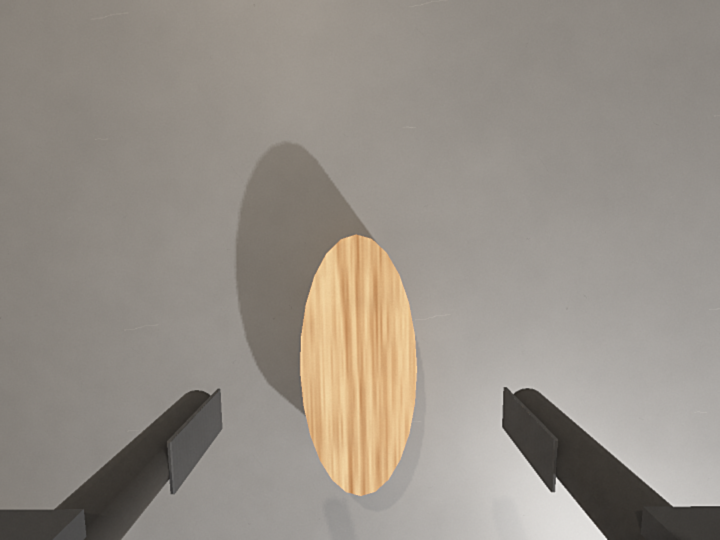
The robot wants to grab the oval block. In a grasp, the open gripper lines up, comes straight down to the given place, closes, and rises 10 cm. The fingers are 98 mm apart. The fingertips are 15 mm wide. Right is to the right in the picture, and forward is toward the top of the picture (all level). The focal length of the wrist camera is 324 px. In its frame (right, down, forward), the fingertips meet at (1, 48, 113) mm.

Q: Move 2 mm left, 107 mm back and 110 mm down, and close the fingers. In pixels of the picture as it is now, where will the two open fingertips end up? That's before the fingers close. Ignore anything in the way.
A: (289, 470) and (426, 469)

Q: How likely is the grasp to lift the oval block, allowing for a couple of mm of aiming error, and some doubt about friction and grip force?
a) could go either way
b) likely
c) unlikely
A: c
